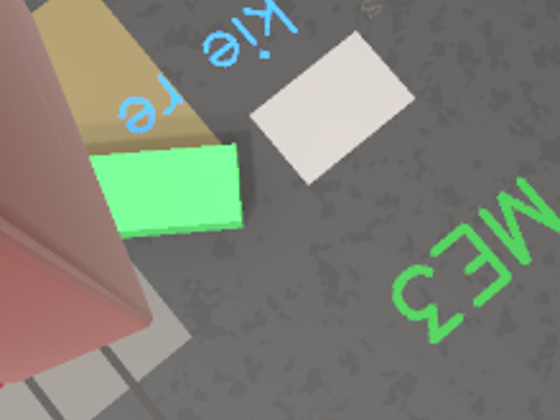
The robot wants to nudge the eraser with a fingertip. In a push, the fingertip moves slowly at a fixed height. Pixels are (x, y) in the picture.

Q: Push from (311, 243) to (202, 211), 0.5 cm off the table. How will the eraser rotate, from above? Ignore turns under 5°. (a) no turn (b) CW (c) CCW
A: a
